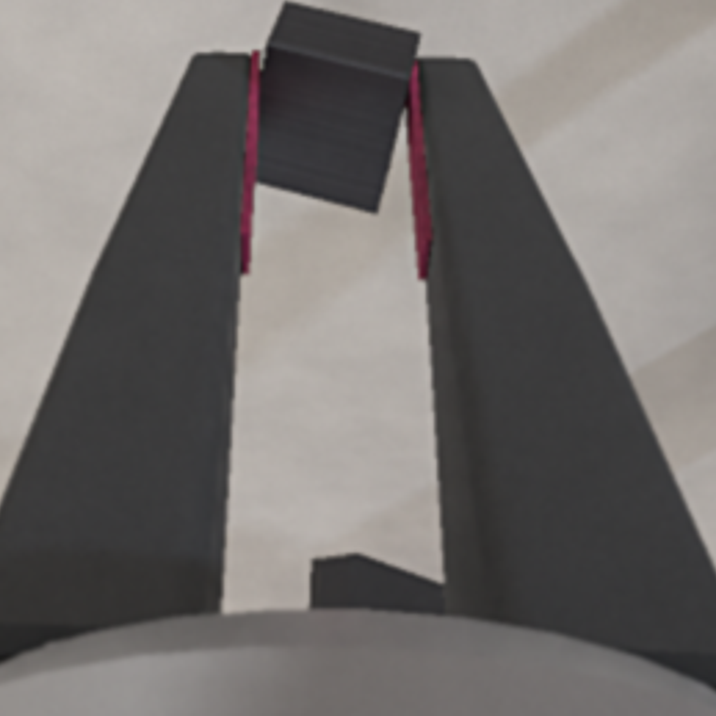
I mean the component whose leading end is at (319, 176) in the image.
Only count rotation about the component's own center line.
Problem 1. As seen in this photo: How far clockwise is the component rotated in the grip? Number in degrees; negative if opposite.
13
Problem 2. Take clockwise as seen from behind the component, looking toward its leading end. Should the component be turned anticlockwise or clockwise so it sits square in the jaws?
Anticlockwise
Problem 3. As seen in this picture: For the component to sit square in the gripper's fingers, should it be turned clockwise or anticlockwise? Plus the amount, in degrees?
13° anticlockwise
